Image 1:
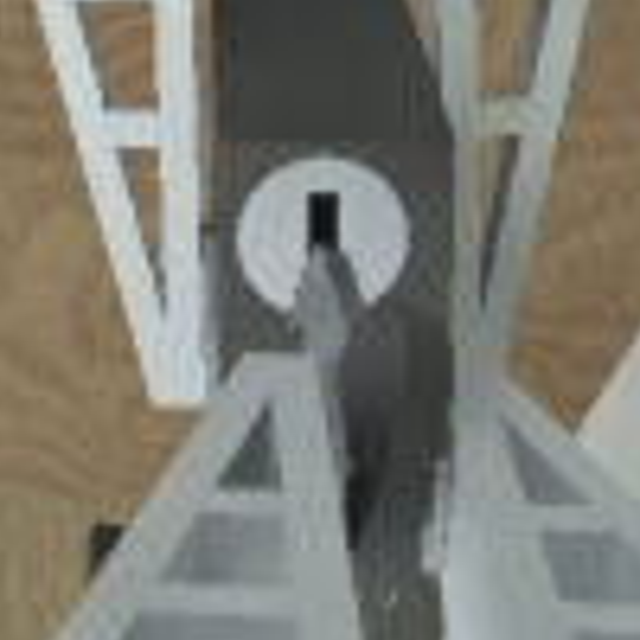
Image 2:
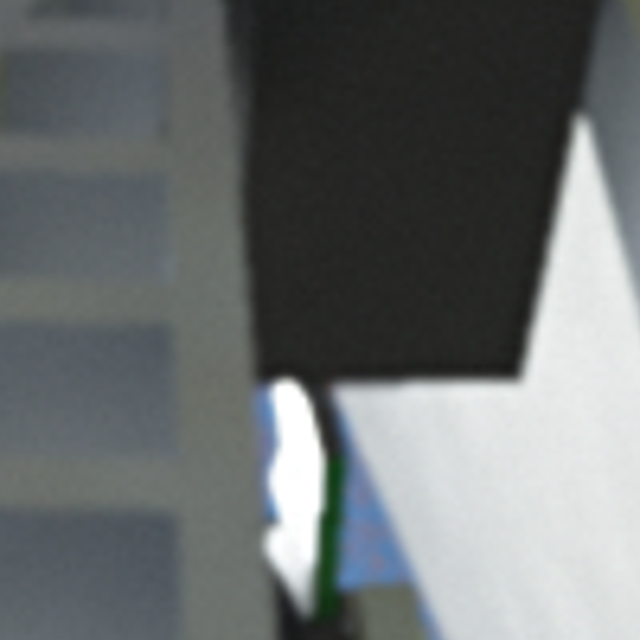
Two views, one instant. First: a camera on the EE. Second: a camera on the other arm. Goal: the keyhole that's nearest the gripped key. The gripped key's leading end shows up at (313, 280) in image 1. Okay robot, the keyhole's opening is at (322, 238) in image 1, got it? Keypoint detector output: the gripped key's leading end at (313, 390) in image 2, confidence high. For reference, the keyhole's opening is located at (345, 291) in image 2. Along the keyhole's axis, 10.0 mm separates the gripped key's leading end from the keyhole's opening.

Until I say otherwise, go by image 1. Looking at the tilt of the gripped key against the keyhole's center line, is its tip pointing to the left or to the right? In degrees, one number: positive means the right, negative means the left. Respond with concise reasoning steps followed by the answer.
Tip at (313, 280)
30 mm back along its center line: (360, 443)
If it were straight, that would be at (337, 443)
The difference has a component of 22.4 px to the right
At about 15.14 px/mm, that's 22.4 / 15.14 = 1.5 mm
Its tail end leans asin(1.5 / 30) = 3° that way, so its tip points to the left
So: -3
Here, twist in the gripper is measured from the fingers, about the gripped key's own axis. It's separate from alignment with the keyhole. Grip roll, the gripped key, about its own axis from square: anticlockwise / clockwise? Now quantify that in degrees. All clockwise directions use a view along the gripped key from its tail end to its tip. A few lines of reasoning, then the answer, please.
Across its tip, its midline runs from (299, 276) to (327, 284)
Square in the fingers, that would run from (298, 280) to (328, 281)
So it's rolled about 14° clockwise
So: clockwise, 14 degrees
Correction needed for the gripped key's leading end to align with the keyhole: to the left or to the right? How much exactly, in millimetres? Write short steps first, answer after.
Tip at (313, 280), keyhole at (322, 238)
Gap along the axis ≈ 10.0 mm
Pushed straight in, it lands at (307, 236)
Its miss has a component of 15.3 px to the left
Scale that way ≈ 12.36 px/mm
Offset = 15.3 / 12.36 = 1.2 mm
So: right, 1.2 mm
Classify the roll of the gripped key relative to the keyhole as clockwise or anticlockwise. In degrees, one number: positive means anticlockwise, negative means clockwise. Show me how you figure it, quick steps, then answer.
Across its tip, its midline runs from (299, 276) to (327, 284)
Matched to the keyhole, that would run from (298, 281) to (328, 280)
So it's rolled about 19° clockwise
So: -19
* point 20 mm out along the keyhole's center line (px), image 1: (338, 332)
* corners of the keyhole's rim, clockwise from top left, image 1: (307, 192), (338, 191), (337, 284), (307, 284)
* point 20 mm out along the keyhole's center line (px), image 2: (319, 477)
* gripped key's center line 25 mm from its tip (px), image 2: (301, 598)
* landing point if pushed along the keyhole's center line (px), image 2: (325, 293)
